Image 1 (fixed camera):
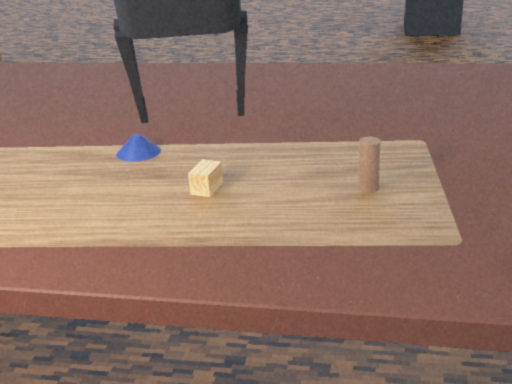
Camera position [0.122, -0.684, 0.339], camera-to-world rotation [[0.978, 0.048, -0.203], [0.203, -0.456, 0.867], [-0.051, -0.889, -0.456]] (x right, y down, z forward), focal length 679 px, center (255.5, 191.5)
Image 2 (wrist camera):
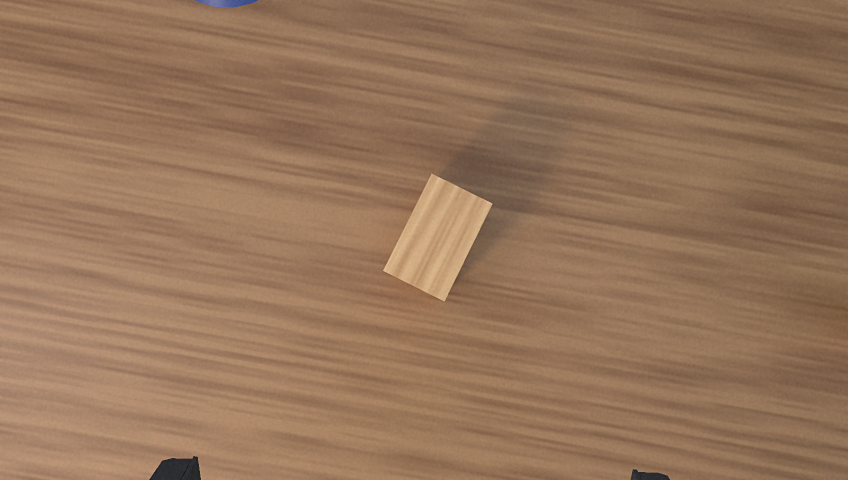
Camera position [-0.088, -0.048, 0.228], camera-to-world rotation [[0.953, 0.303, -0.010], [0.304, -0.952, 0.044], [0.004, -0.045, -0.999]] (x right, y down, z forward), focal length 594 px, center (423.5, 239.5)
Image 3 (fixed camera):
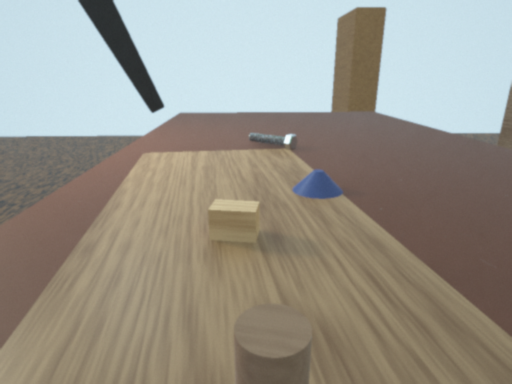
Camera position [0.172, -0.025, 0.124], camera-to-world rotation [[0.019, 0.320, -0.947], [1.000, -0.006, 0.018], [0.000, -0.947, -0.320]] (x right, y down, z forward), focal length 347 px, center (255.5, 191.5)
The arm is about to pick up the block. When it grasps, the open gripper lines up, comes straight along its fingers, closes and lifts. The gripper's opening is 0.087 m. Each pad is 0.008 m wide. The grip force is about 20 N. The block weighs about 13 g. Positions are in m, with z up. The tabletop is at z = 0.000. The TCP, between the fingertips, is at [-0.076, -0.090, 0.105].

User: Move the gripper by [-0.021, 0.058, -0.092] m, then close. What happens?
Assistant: It's held firmly, and lifts cleanly.

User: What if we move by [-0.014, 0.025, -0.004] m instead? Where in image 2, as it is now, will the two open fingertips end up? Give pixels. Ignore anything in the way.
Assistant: [181, 330] and [592, 342]

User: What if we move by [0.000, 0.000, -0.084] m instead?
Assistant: [290, 387] and [544, 395]

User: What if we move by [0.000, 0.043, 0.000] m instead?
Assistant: [266, 271] and [688, 283]

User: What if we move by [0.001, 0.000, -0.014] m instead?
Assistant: [228, 451] and [612, 463]

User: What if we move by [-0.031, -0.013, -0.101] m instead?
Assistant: [212, 385] and [445, 392]

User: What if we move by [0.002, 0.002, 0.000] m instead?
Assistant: [214, 465] and [642, 478]

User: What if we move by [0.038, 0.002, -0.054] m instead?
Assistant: [396, 440] and [692, 449]
